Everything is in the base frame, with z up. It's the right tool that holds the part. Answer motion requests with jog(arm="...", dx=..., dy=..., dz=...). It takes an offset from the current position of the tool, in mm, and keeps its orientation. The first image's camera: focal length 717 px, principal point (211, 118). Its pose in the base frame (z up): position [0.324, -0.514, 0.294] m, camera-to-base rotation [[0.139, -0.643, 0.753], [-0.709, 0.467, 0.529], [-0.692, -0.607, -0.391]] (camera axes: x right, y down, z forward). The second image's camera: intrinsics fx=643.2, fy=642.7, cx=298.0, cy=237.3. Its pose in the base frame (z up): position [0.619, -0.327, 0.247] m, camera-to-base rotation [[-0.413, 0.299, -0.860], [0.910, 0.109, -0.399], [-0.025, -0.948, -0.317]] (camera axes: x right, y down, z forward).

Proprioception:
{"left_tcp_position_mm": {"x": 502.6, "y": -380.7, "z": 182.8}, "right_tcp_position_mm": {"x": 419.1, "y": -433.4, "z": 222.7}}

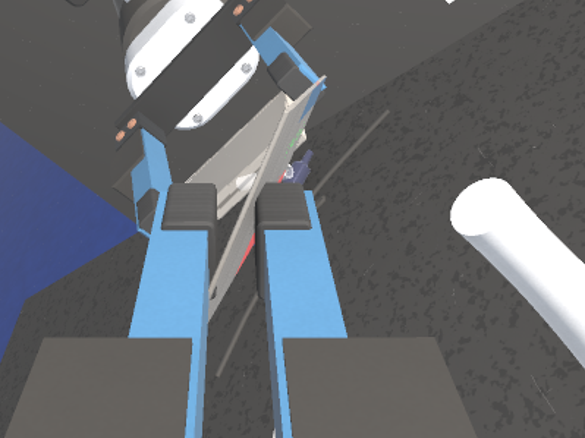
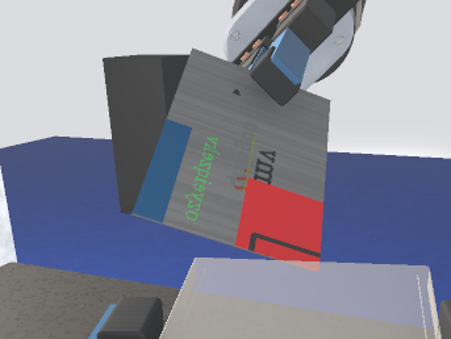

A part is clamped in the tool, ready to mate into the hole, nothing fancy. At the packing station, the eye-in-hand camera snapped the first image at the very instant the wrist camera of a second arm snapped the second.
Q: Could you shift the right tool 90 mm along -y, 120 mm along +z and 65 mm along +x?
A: jog(arm="right", dx=65.0, dy=-90.0, dz=120.0)
